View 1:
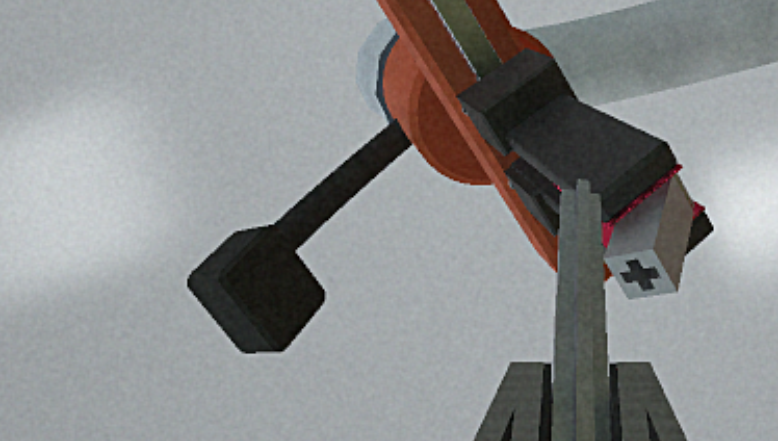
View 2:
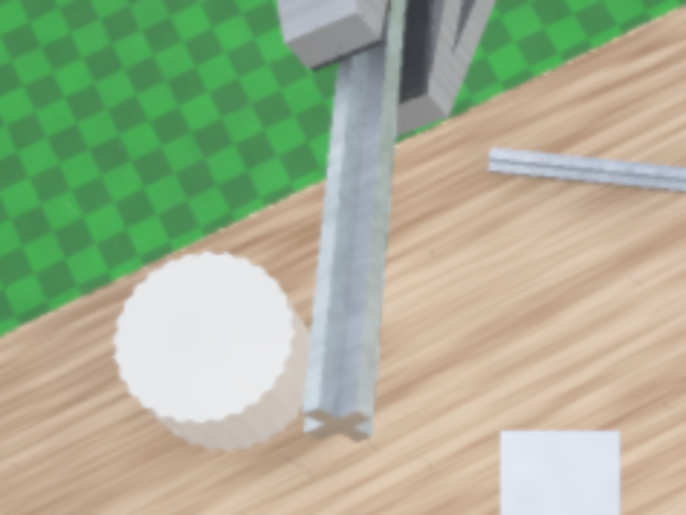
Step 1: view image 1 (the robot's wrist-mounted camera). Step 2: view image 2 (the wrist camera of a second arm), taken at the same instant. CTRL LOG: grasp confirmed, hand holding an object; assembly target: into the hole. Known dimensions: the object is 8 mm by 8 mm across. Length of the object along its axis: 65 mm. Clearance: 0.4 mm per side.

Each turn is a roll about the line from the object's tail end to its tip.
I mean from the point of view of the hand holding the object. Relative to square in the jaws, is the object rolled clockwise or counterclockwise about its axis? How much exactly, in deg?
Clockwise, 9.5°
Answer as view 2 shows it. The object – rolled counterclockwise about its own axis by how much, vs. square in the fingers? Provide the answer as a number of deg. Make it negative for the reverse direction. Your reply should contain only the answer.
9.5
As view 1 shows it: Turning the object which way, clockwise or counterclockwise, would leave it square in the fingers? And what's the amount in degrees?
Counterclockwise, 9.5°
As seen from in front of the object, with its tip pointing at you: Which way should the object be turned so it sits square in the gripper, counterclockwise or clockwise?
Clockwise
